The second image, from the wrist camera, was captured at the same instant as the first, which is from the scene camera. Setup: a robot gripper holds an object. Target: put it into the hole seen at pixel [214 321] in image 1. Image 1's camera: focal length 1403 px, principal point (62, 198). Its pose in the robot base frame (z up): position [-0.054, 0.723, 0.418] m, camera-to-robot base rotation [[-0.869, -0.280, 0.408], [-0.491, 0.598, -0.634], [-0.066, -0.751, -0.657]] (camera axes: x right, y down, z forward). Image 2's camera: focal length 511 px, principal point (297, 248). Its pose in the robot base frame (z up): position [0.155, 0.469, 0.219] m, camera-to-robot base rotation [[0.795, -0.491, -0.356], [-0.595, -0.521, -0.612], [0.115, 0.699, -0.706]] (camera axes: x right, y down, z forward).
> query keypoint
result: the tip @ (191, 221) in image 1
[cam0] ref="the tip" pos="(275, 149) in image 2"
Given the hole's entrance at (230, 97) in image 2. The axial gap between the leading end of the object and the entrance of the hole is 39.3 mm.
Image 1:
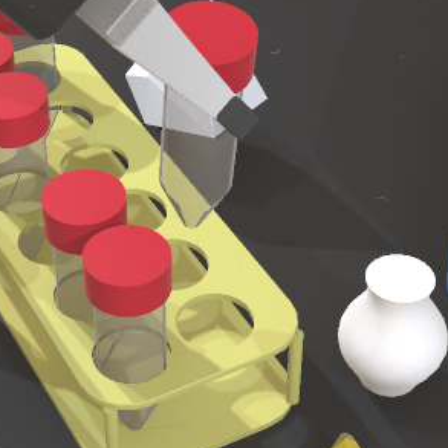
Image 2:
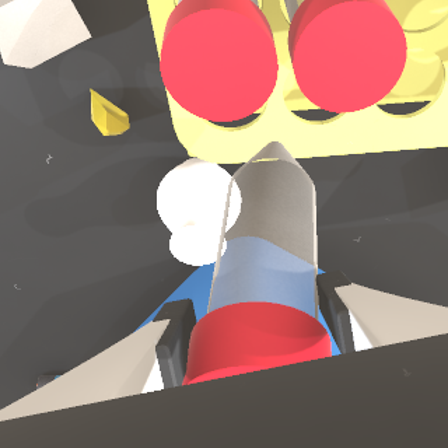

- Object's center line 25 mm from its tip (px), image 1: (196, 173)
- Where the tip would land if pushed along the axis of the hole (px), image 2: (266, 90)
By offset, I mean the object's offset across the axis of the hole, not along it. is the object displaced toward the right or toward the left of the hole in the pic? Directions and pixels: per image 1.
toward the left
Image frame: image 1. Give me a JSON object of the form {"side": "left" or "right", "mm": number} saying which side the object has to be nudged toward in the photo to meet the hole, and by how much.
{"side": "right", "mm": 8.4}
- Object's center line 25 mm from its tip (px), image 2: (271, 200)
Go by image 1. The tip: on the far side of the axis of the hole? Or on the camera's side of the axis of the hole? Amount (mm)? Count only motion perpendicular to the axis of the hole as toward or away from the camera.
10.9 mm to the far side
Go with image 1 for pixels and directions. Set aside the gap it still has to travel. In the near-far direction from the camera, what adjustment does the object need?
Move it nearer the camera.
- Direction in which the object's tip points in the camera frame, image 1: [0.01, 0.67, 0.74]
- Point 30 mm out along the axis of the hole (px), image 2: (232, 142)
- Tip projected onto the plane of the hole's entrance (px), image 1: (192, 299)
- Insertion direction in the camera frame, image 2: [-0.12, -0.70, 0.71]
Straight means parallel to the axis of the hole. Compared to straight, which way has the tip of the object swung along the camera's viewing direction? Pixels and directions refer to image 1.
Away from the camera
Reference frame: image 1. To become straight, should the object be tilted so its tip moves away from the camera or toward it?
It should be tilted so its tip moves toward the camera.
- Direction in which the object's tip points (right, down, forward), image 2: [0.01, -0.71, 0.70]
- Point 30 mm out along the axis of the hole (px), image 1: (215, 262)
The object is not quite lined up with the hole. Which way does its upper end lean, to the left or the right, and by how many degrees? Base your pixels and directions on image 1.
To the right, 4°
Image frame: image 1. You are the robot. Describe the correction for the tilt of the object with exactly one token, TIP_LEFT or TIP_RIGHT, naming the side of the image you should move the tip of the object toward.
TIP_RIGHT
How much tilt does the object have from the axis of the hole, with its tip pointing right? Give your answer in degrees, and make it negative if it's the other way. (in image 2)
7
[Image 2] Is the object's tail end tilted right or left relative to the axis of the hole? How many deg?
7° left
